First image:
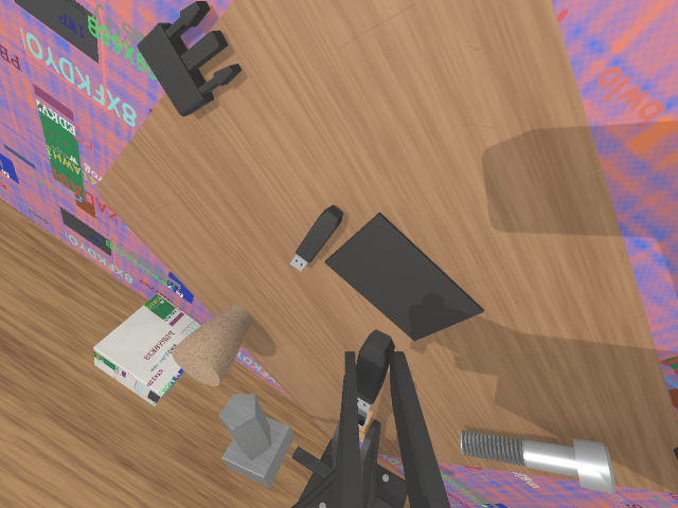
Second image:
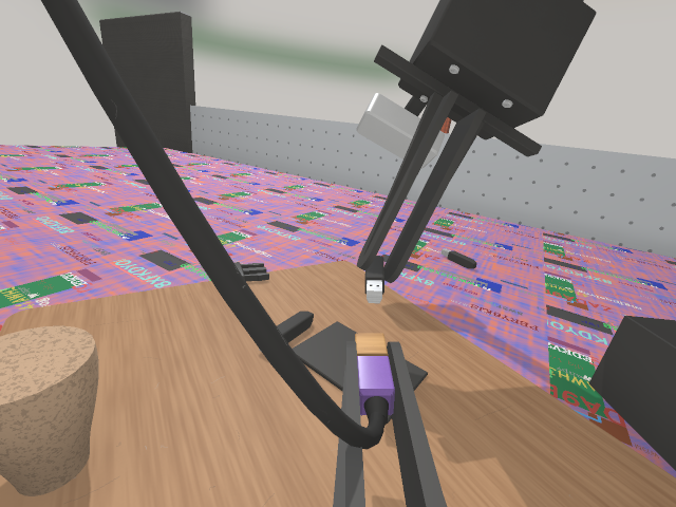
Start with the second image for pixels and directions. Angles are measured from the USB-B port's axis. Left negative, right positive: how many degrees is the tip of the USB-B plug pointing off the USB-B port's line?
-6°

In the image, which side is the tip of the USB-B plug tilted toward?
Left

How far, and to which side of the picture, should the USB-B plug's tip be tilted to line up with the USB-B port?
6° to the right

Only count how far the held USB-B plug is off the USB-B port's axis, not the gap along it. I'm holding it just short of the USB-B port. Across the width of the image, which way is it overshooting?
To the right.

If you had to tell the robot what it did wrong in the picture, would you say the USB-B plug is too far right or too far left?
I'd say it's too far right.

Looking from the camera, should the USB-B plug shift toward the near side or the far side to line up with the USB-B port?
Far side
